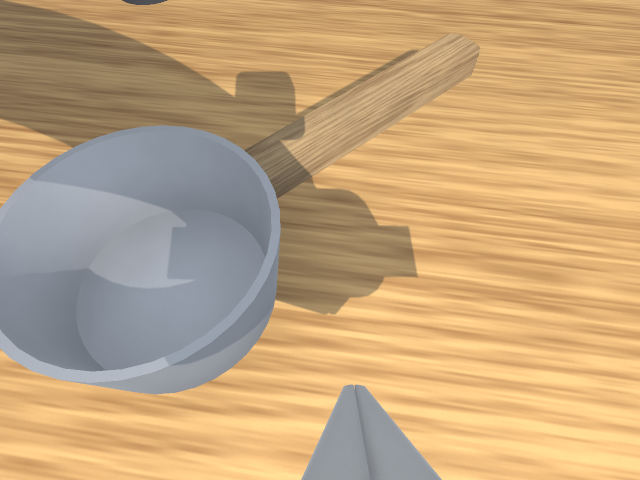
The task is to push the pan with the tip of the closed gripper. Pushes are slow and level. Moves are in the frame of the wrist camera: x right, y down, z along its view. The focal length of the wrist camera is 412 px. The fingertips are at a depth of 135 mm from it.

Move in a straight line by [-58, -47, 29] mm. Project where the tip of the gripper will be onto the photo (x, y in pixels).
[201, 244]

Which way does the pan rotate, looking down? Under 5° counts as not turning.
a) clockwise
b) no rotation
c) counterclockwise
b

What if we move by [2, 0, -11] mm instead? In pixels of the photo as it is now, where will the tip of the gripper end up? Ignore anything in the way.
[365, 404]

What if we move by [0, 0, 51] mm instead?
[344, 349]
